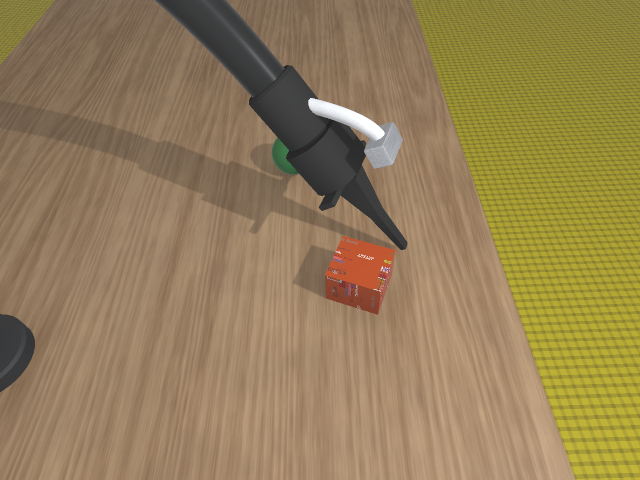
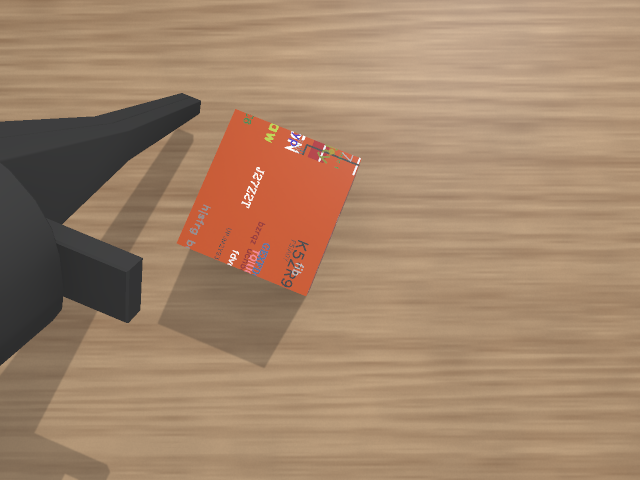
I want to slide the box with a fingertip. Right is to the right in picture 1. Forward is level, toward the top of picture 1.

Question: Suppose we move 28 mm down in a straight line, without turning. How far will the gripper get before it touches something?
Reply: About 13 mm
